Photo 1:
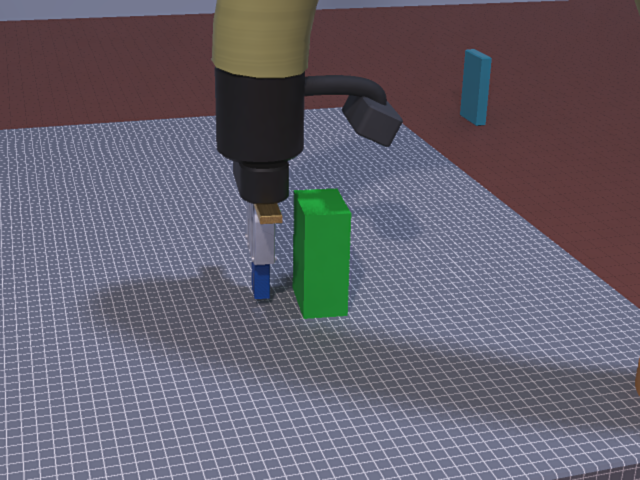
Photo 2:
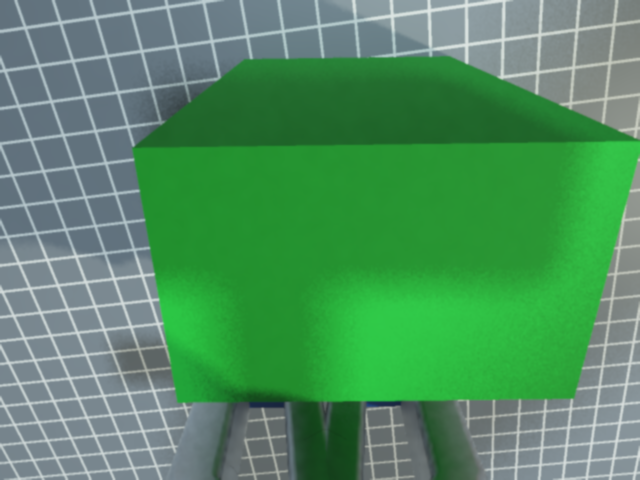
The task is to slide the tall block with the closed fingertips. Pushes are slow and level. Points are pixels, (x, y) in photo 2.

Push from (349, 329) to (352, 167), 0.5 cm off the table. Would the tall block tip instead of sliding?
No
